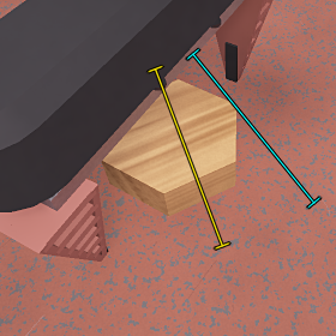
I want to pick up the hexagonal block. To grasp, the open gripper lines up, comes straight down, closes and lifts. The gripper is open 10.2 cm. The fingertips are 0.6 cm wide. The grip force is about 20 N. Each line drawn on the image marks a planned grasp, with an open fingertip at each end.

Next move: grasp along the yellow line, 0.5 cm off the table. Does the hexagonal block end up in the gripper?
Yes.
